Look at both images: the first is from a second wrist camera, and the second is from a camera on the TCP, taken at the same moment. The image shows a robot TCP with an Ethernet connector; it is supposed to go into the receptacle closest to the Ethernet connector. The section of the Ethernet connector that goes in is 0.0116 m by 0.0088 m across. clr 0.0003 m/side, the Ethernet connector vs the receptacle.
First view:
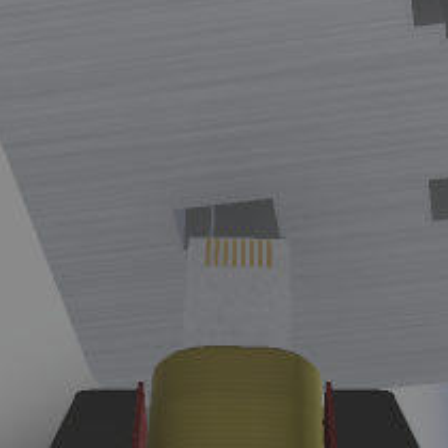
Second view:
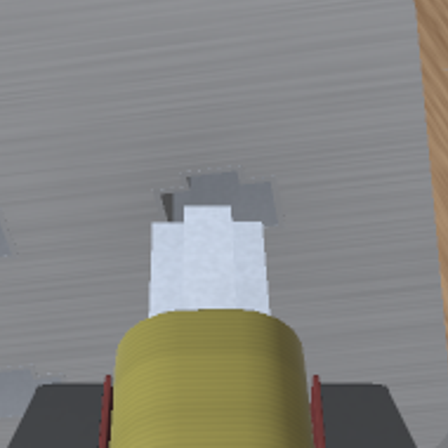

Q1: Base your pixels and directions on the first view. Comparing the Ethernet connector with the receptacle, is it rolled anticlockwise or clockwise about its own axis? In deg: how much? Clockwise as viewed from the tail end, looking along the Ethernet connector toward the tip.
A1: 9 degrees clockwise
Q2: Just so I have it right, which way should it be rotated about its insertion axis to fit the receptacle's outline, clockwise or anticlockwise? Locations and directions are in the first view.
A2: Anticlockwise
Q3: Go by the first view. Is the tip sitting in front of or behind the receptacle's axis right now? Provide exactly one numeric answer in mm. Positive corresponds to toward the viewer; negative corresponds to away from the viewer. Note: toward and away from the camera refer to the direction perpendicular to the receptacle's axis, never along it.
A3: 0
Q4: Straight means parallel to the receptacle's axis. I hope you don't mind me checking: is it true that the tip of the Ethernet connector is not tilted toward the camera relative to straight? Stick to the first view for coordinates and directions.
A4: No
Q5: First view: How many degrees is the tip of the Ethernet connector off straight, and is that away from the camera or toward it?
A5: 7°, toward the camera
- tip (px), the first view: (239, 252)
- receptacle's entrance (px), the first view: (227, 224)
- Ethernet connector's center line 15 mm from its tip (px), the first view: (236, 375)
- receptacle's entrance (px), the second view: (220, 209)
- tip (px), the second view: (207, 244)
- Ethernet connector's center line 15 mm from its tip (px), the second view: (209, 356)
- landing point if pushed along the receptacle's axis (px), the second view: (207, 211)
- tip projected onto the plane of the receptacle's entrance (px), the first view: (238, 222)
